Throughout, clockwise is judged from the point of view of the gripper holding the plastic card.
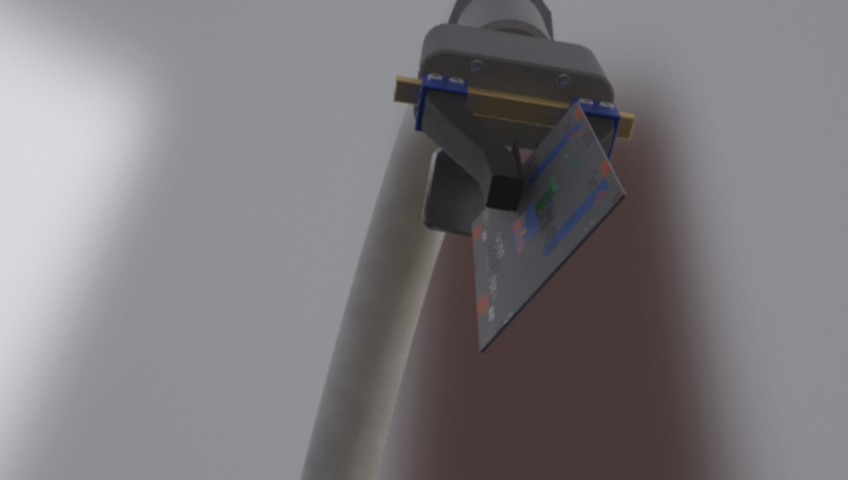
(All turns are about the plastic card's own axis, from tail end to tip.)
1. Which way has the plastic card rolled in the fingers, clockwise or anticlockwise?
anticlockwise
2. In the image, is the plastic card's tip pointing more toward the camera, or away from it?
toward
